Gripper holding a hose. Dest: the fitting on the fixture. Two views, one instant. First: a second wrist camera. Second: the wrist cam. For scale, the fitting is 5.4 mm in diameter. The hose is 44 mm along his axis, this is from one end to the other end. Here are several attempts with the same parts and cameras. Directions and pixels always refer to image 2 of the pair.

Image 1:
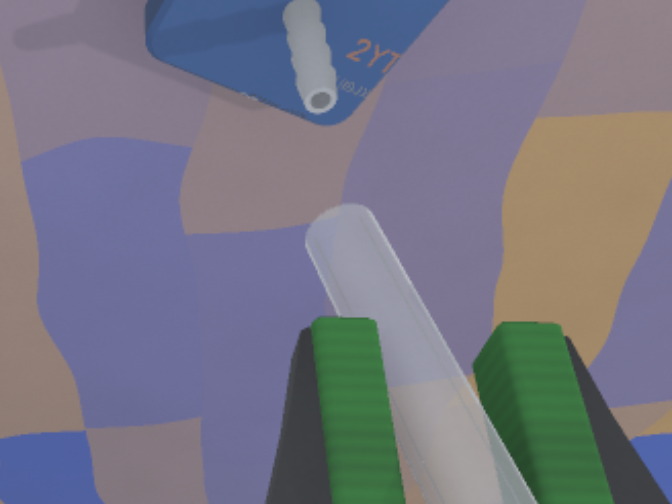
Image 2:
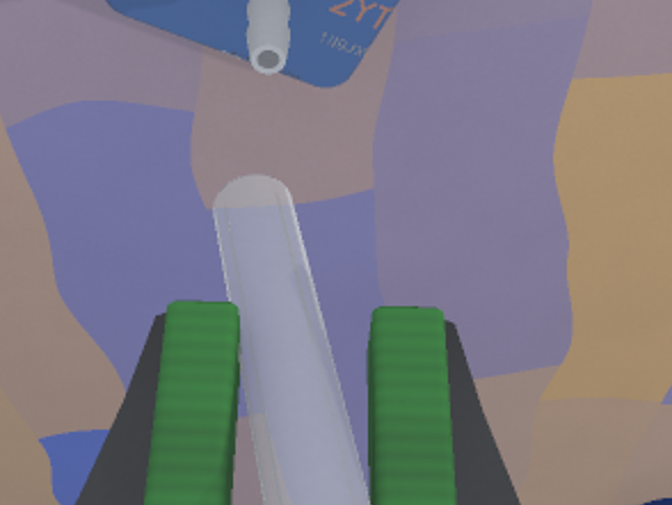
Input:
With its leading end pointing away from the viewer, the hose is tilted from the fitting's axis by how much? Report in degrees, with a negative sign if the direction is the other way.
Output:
+7

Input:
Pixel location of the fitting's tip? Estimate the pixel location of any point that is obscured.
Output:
(268, 59)

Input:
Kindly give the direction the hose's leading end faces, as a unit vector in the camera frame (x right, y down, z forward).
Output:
[-0.17, -0.75, 0.64]

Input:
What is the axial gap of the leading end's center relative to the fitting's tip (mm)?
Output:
24.2 mm

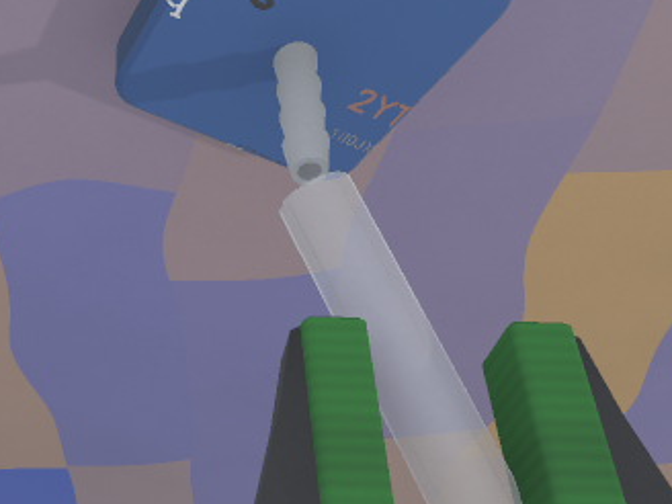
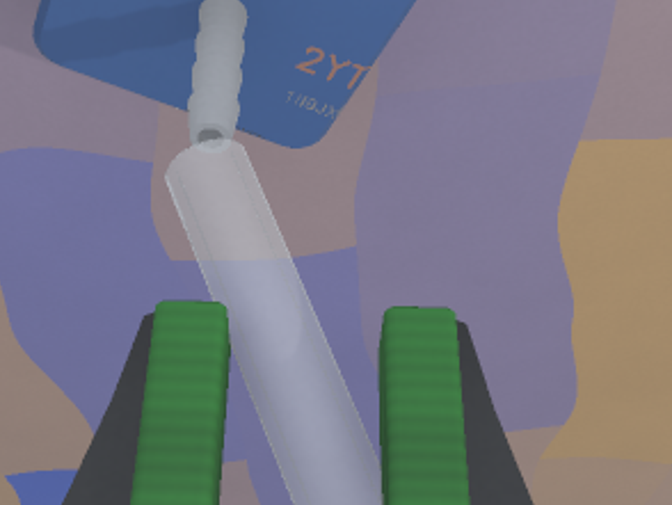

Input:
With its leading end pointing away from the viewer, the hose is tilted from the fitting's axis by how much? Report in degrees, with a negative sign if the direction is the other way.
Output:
-10

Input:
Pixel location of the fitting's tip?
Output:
(210, 138)

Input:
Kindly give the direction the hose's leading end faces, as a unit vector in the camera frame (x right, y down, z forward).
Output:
[-0.37, -0.88, 0.29]

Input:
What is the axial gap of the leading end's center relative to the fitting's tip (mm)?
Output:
4.5 mm
